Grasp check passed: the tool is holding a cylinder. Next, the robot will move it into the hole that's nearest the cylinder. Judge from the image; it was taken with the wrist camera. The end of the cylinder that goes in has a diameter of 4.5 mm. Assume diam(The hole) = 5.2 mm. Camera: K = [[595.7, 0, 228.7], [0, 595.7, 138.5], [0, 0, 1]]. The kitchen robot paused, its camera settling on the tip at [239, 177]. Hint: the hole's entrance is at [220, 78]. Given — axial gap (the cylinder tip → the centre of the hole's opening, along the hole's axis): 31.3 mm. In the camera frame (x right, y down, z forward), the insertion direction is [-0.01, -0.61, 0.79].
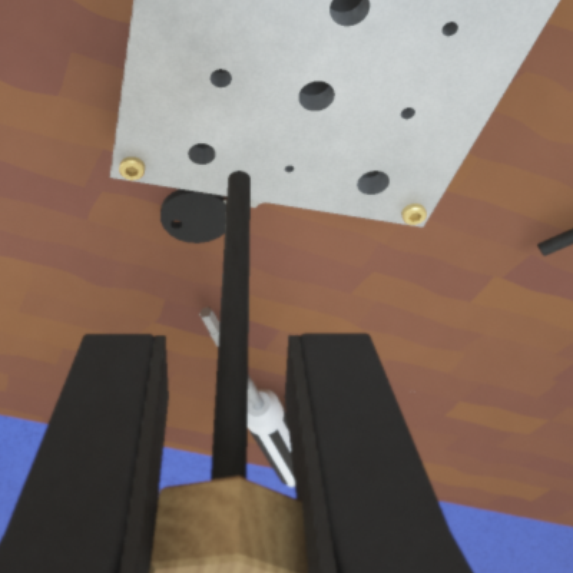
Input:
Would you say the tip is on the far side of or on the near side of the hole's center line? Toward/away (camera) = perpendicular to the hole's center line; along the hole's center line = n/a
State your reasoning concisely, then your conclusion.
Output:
Tip at [239, 177], hole at [220, 78]
Gap along the axis ≈ 31.3 mm
Pushed straight in, it lands at [236, 90]
Its miss has a component of 12.3 px to the far side
Scale that way ≈ 3.58 px/mm
Offset = 12.3 / 3.58 = 3.4 mm
So: Far side
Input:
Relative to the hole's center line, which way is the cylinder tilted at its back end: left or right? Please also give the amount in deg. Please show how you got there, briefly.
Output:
Tip at [239, 177]
50 mm back along its center line: [230, 432]
If it were straight, that would be at [246, 433]
The difference has a component of 16.6 px left
At about 7.69 px/mm, that's 16.6 / 7.69 = 2.2 mm
Its back end leans asin(2.2 / 50) = 3° that way, so its tip points right
So: Left, 3°
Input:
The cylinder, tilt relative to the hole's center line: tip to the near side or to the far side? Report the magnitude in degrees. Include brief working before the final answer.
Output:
If it were straight, the cylinder would be seen about 42° from end-on
It's seen about 41° from end-on
Its back end leans 42 - 41 = 1° to the near side, so its tip points to the far side
So: Far side, 1°
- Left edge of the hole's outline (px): [210, 78]
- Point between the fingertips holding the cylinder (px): [226, 365]
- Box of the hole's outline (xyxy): [210, 69, 231, 87]
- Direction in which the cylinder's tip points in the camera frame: [0.04, -0.61, 0.79]
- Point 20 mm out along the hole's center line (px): [220, 129]
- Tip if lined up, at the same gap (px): [220, 164]
